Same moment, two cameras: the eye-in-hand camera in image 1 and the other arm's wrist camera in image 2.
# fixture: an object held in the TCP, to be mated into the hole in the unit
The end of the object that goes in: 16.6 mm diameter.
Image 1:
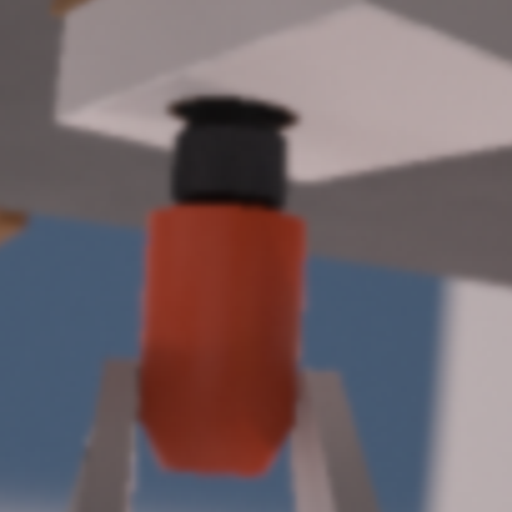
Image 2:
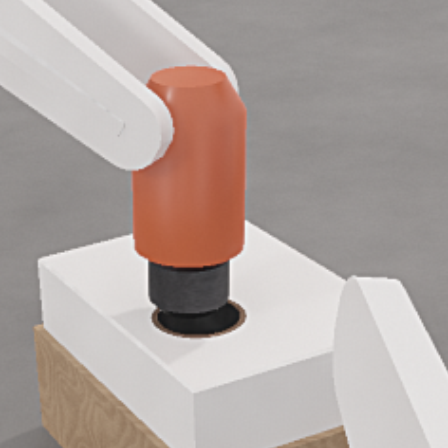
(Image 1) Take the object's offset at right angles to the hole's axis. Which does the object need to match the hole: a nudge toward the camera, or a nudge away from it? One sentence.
It needs a nudge away from the camera.
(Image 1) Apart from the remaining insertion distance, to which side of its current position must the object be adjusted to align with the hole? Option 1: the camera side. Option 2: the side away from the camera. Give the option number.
2
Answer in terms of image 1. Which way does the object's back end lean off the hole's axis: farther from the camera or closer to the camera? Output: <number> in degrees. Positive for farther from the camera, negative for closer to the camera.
1
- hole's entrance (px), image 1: [233, 115]
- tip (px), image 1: [232, 123]
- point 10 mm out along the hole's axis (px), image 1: [228, 181]
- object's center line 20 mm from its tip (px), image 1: [225, 261]
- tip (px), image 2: [188, 306]
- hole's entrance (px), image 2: [198, 316]
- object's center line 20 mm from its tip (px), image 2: [188, 217]
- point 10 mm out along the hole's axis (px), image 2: [197, 272]
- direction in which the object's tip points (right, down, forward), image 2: [0.06, 0.91, 0.40]
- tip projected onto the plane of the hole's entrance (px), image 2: [189, 314]
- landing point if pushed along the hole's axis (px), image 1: [233, 111]
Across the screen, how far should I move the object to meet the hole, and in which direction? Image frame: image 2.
2 mm to the right
